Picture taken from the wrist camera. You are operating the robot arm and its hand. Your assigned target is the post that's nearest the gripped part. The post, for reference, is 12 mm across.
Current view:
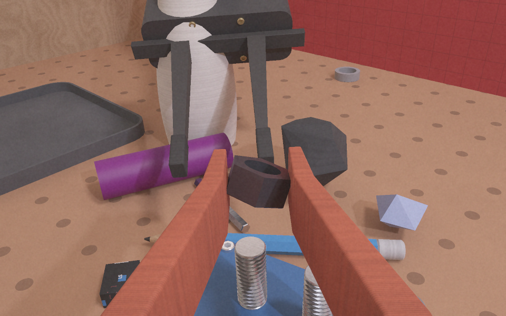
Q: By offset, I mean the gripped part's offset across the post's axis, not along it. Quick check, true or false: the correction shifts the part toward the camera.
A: False

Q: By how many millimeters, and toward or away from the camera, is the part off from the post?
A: 3.1 mm toward the camera.

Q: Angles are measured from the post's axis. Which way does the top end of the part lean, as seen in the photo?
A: Right

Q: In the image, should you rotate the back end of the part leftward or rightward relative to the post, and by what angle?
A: Leftward, 18°

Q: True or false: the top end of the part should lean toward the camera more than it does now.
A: True
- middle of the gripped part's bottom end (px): (253, 195)
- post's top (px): (250, 246)
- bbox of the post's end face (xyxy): [234, 236, 265, 257]
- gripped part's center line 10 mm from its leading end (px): (262, 167)
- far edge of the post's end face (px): (249, 236)
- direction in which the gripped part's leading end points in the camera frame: [-0.28, 0.93, 0.24]
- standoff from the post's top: 24.9 mm
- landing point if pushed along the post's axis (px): (256, 251)
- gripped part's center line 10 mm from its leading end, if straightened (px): (253, 169)
